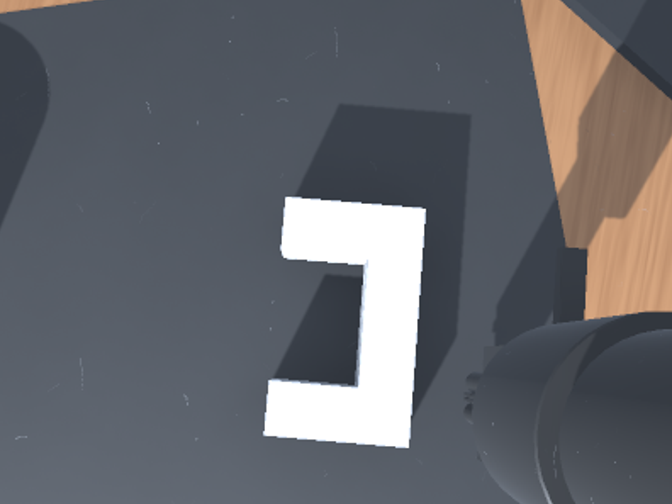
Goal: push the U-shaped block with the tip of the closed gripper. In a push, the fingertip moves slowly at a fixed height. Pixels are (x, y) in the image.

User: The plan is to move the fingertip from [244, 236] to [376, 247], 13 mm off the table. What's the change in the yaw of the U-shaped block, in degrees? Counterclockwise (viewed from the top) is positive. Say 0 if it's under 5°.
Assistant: -35
